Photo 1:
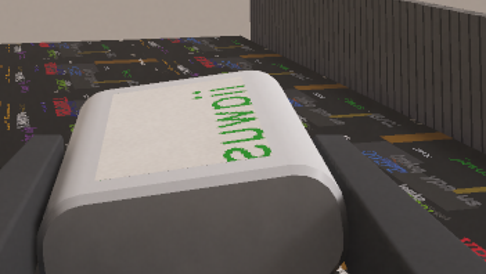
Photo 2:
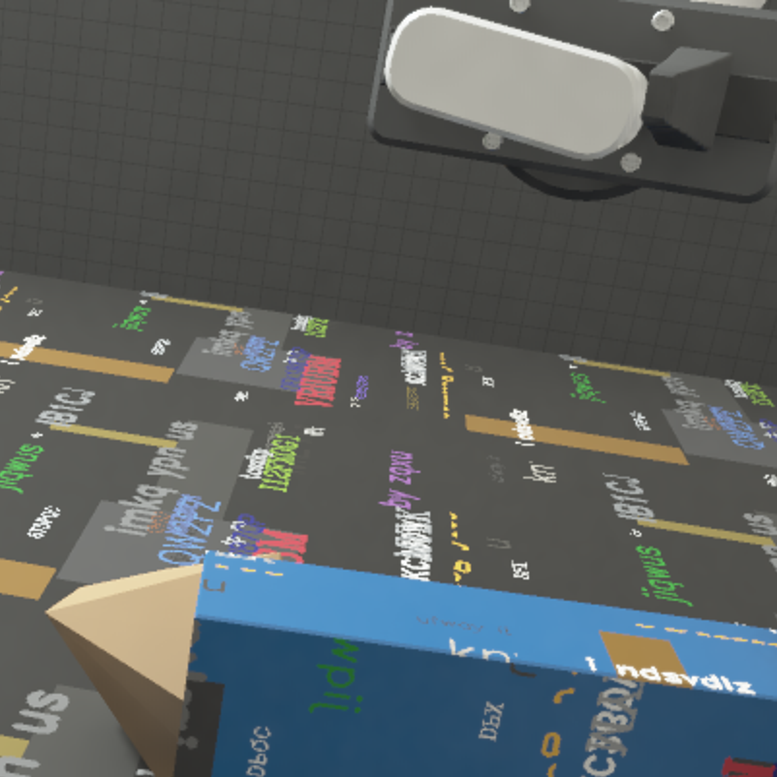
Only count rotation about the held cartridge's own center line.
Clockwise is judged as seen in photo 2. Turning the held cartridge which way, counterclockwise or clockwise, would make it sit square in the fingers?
Counterclockwise

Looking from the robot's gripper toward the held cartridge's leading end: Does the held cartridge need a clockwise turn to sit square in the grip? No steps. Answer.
Yes

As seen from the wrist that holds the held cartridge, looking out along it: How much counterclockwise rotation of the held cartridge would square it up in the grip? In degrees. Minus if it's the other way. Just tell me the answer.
-8

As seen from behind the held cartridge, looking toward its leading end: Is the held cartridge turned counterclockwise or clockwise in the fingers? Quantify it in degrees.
8° counterclockwise
